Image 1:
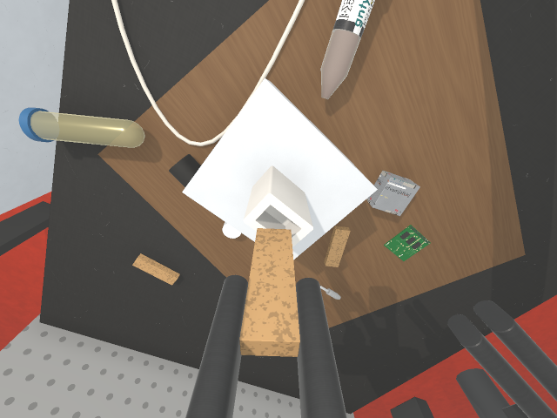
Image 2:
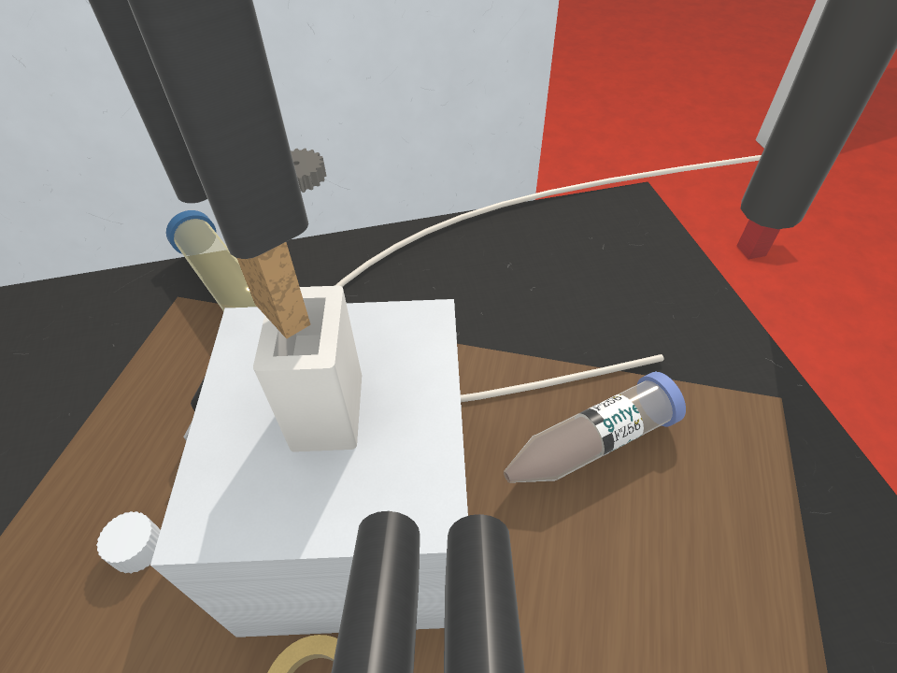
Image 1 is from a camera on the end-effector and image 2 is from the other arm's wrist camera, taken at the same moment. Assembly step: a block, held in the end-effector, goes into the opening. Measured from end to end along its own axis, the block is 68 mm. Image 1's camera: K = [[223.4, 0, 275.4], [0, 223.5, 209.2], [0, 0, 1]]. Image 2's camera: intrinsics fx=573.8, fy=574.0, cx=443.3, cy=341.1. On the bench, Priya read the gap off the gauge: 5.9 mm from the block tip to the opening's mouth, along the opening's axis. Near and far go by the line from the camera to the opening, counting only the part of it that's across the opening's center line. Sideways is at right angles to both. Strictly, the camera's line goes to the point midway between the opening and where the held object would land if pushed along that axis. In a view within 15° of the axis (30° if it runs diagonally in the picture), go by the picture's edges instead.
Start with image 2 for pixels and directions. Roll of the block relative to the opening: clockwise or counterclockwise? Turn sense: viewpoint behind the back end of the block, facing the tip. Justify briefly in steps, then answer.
Across its tip, its midline runs from (270, 321) to (294, 308)
Matched to the opening, that would run from (268, 315) to (296, 314)
So it's rolled about 39° counterclockwise
Answer: counterclockwise
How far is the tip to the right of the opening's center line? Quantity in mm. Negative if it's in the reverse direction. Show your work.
Tip at (282, 314), opening at (300, 325)
Gap along the axis ≈ 5.9 mm
Pushed straight in, it lands at (286, 326)
Its miss has a component of 13.4 px left
Scale that way ≈ 3.04 px/mm
Offset = 13.4 / 3.04 = 4.4 mm
Answer: -4.4
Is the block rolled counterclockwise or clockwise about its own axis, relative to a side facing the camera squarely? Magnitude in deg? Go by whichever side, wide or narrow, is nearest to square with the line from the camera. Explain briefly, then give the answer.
Across its tip, its midline runs from (270, 321) to (294, 308)
Square to the camera, that would run from (269, 319) to (296, 310)
So it's rolled about 17° counterclockwise
Answer: counterclockwise, 17°
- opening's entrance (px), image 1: (278, 224)
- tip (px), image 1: (273, 234)
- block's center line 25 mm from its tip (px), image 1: (272, 263)
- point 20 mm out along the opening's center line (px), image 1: (278, 244)
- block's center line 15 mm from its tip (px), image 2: (271, 282)
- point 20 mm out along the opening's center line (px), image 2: (286, 283)
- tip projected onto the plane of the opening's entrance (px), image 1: (274, 229)
